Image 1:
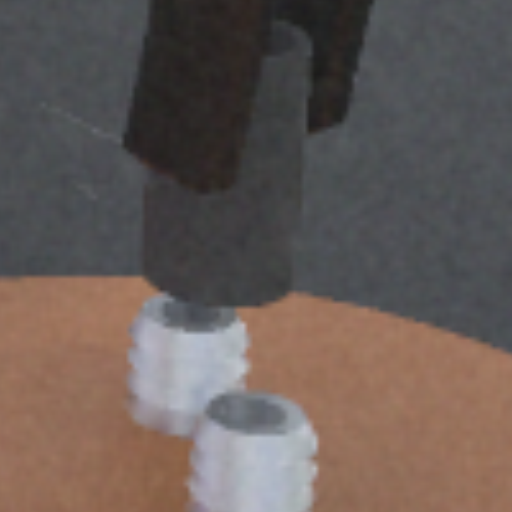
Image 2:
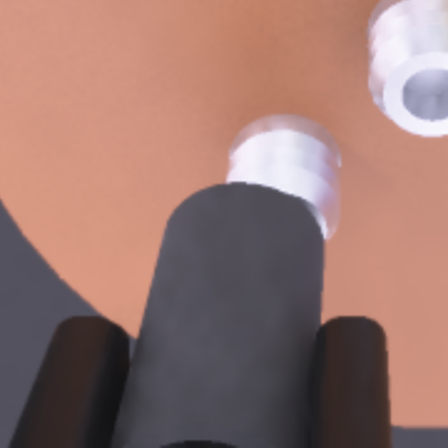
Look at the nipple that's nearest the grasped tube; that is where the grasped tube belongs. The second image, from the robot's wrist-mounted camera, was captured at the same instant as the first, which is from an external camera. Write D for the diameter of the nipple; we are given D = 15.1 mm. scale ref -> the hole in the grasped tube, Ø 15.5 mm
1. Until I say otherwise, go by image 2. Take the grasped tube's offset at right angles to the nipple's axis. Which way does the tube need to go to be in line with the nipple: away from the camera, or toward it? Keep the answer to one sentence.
It needs to go away from the camera.

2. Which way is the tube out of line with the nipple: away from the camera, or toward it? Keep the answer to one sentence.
It is out of line toward the camera.

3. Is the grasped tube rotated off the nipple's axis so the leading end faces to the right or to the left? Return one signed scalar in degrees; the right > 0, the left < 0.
1

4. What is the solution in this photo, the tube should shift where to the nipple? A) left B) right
B

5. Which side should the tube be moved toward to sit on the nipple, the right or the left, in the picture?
right

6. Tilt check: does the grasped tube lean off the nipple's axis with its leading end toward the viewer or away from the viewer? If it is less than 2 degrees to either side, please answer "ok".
ok
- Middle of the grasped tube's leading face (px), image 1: (217, 276)
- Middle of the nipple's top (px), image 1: (190, 311)
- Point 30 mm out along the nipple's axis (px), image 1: (202, 86)
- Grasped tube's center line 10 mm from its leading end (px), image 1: (222, 201)
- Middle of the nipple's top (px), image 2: (279, 230)
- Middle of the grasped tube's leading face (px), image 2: (244, 244)
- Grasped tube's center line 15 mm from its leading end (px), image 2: (228, 347)
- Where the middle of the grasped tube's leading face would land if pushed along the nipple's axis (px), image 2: (247, 221)
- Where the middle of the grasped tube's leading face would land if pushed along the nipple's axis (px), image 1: (215, 304)

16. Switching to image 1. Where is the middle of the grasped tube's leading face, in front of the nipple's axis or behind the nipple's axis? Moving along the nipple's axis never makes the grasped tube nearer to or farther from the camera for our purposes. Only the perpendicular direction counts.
Behind

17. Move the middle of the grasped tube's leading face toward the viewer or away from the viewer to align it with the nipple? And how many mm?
3 mm toward

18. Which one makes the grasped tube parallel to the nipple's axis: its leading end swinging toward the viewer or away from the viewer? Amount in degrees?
1 degree away
